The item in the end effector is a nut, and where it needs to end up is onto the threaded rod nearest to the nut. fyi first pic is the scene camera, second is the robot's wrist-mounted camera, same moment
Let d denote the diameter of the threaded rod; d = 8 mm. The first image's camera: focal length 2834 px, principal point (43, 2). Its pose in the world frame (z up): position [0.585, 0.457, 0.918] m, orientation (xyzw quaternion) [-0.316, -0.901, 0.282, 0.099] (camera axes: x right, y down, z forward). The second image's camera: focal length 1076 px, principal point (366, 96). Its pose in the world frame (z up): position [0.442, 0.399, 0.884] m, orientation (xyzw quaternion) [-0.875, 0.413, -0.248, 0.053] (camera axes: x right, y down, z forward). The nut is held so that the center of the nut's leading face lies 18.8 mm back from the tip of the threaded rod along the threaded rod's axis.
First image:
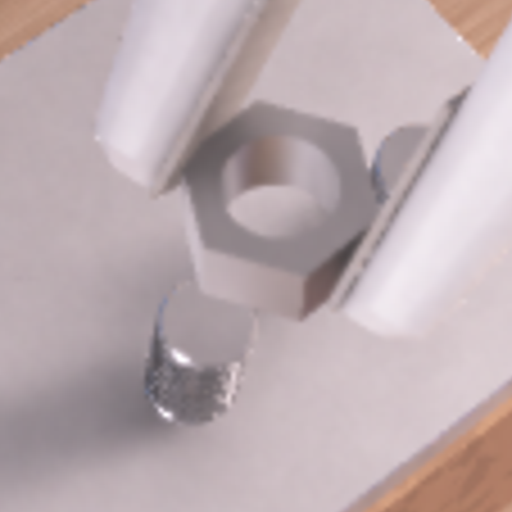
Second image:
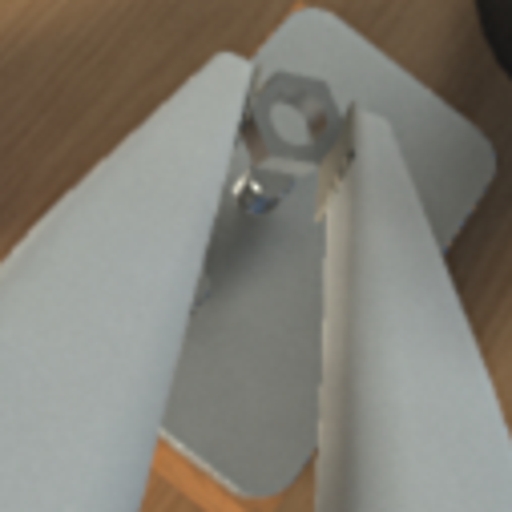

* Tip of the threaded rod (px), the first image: (207, 322)
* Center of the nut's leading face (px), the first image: (277, 234)
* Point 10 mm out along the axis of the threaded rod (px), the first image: (222, 267)
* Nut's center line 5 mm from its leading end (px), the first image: (279, 199)
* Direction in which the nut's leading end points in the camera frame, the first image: [0.03, 0.57, 0.82]
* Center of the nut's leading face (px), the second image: (281, 130)
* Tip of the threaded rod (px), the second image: (272, 174)
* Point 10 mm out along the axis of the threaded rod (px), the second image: (287, 154)
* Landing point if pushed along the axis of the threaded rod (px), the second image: (253, 169)
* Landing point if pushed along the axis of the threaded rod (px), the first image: (244, 339)
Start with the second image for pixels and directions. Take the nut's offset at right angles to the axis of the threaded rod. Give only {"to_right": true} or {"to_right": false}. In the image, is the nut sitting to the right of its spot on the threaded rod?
{"to_right": false}
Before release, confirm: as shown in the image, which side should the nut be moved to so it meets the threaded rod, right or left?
Right
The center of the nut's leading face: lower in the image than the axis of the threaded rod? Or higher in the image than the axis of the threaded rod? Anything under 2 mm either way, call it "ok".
ok
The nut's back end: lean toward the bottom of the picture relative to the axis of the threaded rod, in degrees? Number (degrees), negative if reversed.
2
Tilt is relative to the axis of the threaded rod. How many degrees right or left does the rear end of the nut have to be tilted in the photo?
6° left.
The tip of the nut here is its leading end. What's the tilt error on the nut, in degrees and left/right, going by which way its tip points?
6° left
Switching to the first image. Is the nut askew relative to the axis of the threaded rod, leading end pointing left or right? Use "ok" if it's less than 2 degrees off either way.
Right
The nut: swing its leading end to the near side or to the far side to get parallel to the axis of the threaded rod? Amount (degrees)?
Far side, 2 degrees
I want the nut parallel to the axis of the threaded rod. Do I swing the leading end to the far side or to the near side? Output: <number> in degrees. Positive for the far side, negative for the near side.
2
